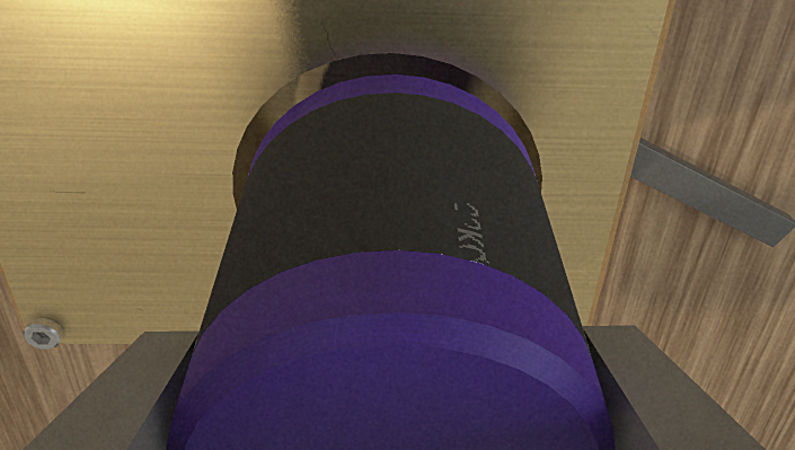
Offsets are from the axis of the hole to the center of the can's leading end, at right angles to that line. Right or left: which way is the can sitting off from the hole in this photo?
right
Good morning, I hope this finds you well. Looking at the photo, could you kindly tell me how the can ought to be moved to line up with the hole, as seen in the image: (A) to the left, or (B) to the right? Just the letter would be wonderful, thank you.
A
